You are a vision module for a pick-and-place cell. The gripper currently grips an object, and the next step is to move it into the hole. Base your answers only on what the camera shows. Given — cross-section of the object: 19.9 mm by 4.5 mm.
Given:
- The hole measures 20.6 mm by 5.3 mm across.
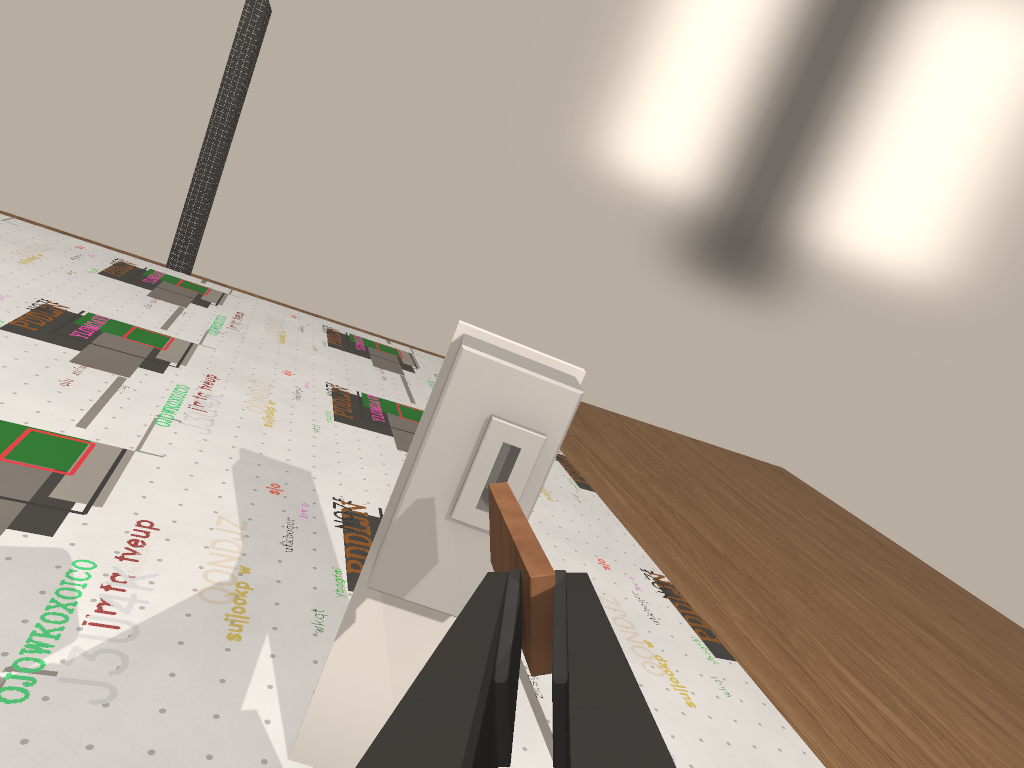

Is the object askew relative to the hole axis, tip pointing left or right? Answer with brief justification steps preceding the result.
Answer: Tip at (498, 521)
30 mm back along its center line: (526, 586)
If it were straight, that would be at (501, 587)
The difference has a component of 24.4 px right
At about 5.11 px/mm, that's 24.4 / 5.11 = 4.8 mm
Its tail end leans asin(4.8 / 30) = 9° that way, so its tip points left
=> Left

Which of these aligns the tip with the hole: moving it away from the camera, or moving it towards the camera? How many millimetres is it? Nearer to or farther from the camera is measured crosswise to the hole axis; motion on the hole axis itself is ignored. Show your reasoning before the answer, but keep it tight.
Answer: Tip at (498, 521), hole at (498, 478)
Gap along the axis ≈ 25.0 mm
Pushed straight in, it lands at (496, 482)
Its miss has a component of 3.9 px away from the camera
Scale that way ≈ 3.44 px/mm
Offset = 3.9 / 3.44 = 1.1 mm
=> 1.1 mm towards

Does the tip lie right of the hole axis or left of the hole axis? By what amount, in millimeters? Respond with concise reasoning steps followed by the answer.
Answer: Tip at (498, 521), hole at (498, 478)
Gap along the axis ≈ 25.0 mm
Pushed straight in, it lands at (496, 482)
Its miss has a component of 1.8 px left
Scale that way ≈ 3.65 px/mm
Offset = 1.8 / 3.65 = 0.5 mm
=> 0.5 mm left

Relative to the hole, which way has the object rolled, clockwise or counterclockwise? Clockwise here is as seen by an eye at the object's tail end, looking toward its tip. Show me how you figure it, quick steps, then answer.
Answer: Across its tip, its midline runs from (489, 522) to (507, 520)
Matched to the hole, that would run from (489, 519) to (507, 524)
So it's rolled about 23° counterclockwise
=> Counterclockwise

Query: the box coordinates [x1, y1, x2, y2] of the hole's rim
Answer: [475, 441, 521, 514]

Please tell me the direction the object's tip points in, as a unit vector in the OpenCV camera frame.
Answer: [-0.21, -0.22, 0.95]
